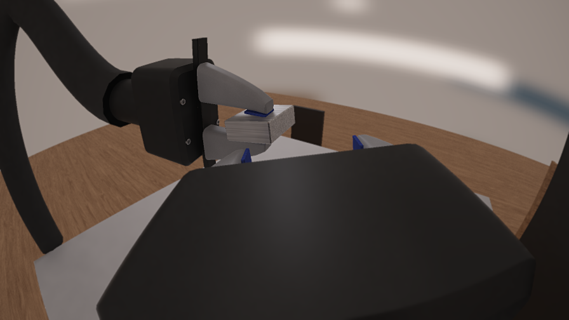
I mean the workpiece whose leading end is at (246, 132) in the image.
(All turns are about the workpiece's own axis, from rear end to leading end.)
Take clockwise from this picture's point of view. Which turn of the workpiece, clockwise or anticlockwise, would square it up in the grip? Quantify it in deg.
clockwise, 10°
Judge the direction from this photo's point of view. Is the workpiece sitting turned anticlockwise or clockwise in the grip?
anticlockwise
